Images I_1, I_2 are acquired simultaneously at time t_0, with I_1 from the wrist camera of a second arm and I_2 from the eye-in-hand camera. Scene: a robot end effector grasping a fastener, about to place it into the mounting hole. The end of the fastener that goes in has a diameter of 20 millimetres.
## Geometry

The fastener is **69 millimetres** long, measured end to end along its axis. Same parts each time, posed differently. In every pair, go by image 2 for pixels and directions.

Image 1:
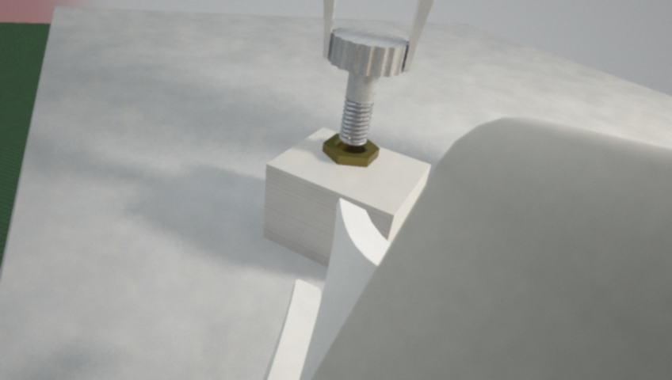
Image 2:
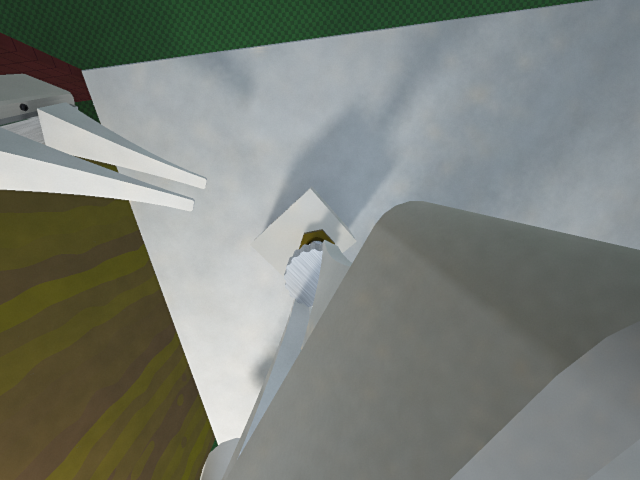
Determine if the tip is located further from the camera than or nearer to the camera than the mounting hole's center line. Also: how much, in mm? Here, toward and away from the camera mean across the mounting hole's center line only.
0 mm
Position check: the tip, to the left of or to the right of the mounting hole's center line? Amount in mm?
0 mm
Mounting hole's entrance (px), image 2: (316,248)
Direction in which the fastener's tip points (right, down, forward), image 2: [-0.01, -0.28, 0.96]

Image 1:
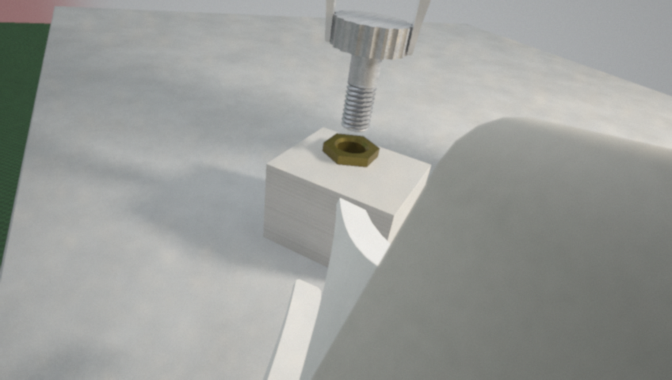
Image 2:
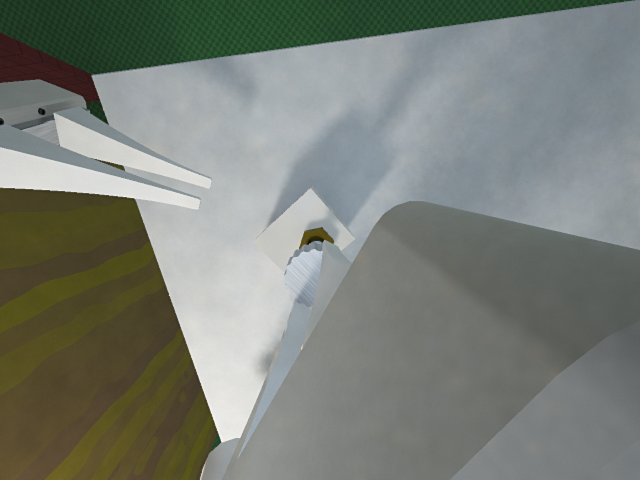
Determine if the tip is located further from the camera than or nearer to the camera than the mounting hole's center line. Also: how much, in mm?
0 mm
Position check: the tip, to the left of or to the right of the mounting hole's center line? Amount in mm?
0 mm
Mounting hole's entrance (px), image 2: (316,245)
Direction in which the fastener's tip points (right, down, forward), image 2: [-0.01, -0.28, 0.96]

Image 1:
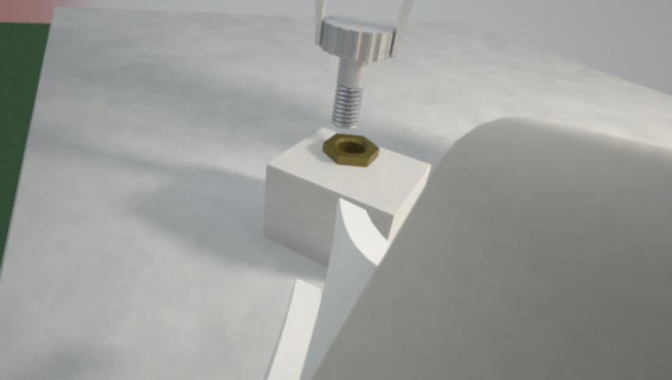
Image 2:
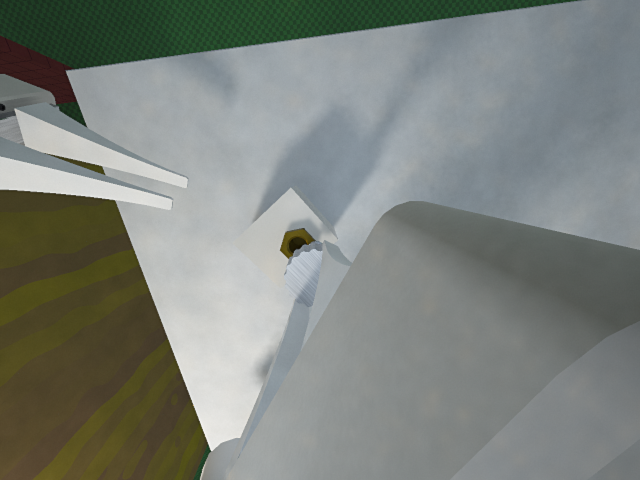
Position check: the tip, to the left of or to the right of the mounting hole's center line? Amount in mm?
Right, 20 mm
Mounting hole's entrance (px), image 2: (297,246)
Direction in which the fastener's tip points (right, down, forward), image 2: [-0.01, -0.28, 0.96]

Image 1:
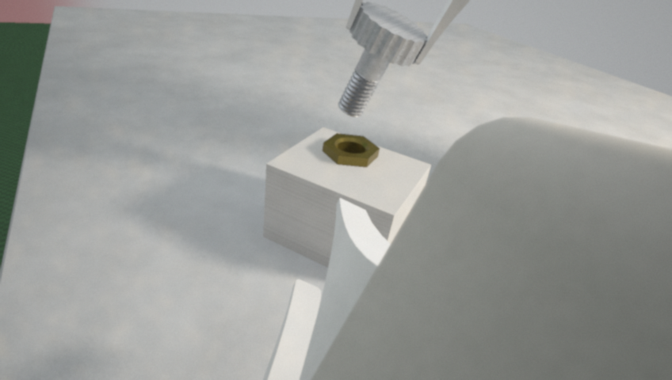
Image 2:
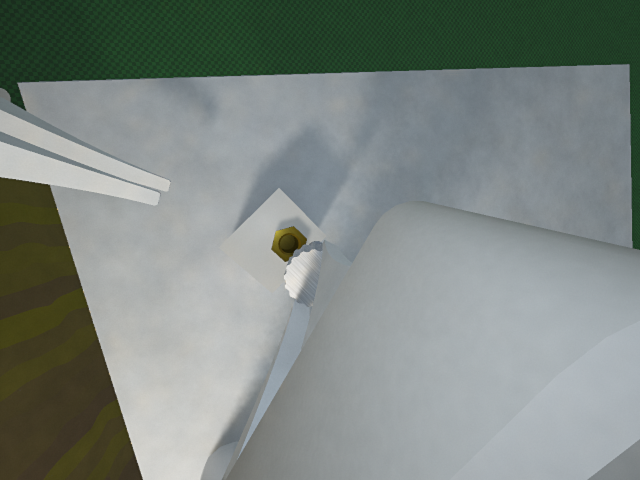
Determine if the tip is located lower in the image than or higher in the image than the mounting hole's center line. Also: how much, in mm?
Lower, 5 mm
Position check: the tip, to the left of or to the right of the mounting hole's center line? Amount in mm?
Right, 27 mm
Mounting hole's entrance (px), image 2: (289,244)
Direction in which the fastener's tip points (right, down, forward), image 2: [-0.01, -0.28, 0.96]

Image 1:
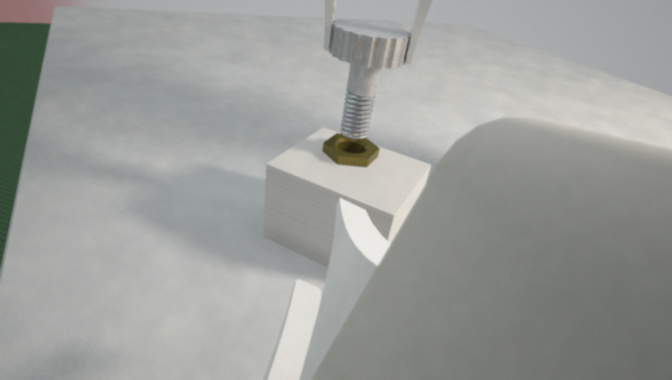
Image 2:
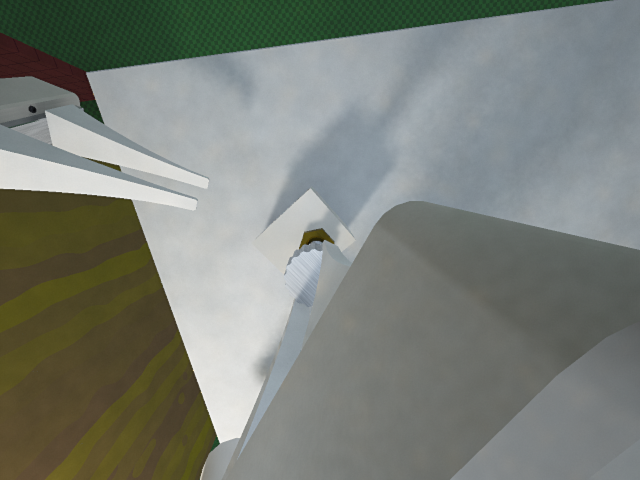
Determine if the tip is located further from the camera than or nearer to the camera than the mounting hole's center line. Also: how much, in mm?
0 mm
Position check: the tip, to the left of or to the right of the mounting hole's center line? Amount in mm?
0 mm
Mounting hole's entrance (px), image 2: (316,246)
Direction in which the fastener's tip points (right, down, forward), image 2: [-0.01, -0.28, 0.96]

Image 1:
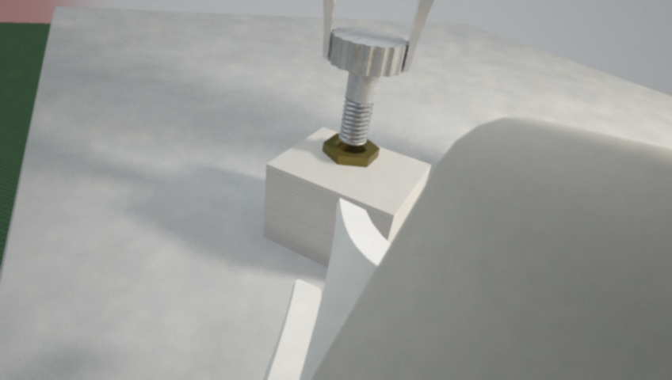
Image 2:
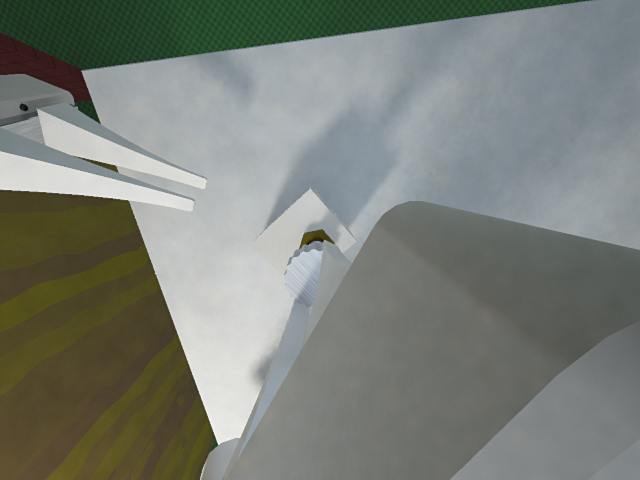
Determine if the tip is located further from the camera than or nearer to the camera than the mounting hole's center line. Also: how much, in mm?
0 mm
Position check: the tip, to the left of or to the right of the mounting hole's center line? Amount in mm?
0 mm
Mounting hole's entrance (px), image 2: (316,248)
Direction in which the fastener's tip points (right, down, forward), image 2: [-0.01, -0.28, 0.96]
